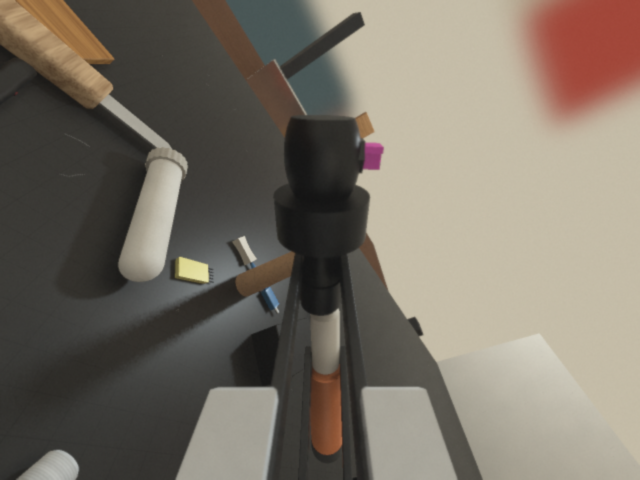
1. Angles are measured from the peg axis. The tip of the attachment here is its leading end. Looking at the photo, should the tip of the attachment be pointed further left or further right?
It should be pointed further right.

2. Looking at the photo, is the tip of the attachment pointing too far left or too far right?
It's pointing too far left.

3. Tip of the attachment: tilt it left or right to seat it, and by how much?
Right by 2°

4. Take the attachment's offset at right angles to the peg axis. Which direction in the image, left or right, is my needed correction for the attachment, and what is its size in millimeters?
Right, 2 mm

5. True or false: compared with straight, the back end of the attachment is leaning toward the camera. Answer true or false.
true

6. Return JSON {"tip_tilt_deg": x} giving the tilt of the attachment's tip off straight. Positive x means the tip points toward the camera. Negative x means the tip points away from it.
{"tip_tilt_deg": -10}

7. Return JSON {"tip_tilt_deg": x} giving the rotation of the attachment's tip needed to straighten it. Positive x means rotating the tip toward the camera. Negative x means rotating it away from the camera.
{"tip_tilt_deg": 10}
